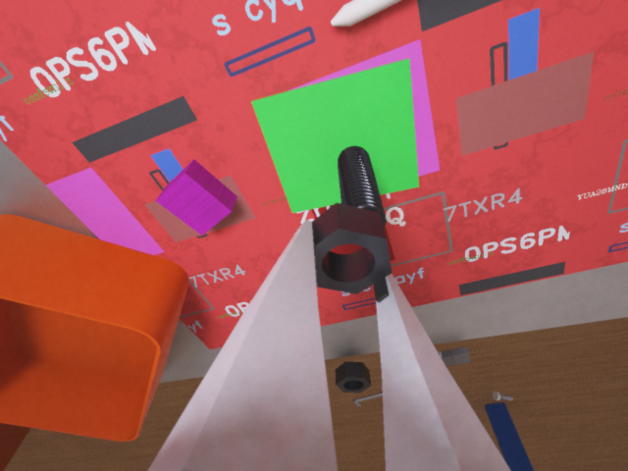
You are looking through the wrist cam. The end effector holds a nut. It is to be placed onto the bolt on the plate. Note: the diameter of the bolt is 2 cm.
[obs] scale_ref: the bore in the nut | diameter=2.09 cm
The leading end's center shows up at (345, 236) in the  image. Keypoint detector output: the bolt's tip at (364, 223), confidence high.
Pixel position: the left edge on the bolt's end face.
(345, 226)
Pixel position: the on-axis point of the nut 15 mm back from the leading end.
(348, 260)
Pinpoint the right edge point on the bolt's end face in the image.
(385, 220)
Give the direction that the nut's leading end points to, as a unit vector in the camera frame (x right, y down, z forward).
[0.00, -0.61, 0.79]
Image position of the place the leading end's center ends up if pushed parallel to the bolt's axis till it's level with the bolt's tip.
(344, 224)
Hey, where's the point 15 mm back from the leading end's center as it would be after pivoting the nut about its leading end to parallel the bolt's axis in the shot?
(347, 260)
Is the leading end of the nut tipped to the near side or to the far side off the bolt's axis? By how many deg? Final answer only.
Near side, 0.3°
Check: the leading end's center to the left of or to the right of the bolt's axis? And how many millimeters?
Left, 9 mm
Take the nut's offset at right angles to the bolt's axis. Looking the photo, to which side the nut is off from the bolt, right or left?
Left
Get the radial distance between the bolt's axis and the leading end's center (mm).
9 mm
